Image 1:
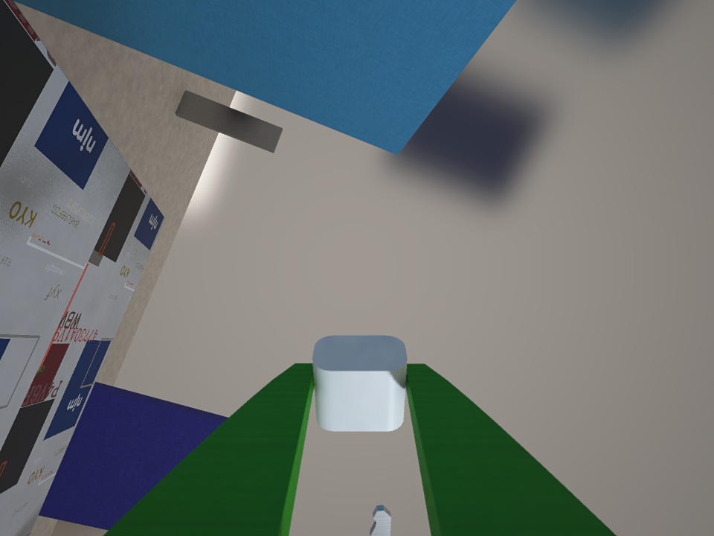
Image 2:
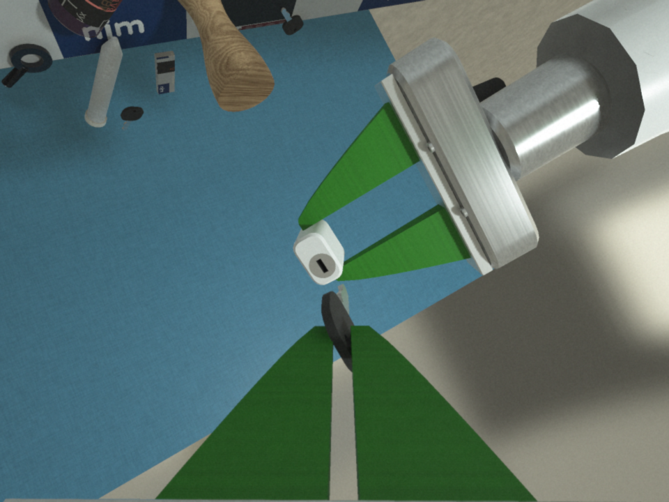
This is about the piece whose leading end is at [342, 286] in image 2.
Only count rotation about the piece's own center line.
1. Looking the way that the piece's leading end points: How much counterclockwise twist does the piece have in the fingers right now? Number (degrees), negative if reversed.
+26
